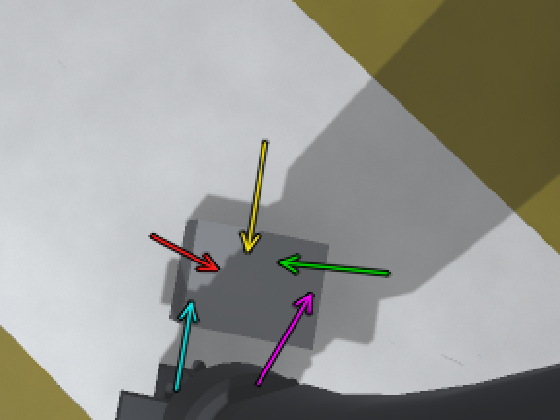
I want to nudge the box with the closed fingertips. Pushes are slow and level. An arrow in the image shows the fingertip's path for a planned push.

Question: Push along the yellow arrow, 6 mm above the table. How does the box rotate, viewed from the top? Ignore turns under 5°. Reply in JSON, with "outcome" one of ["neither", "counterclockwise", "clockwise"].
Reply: {"outcome": "neither"}
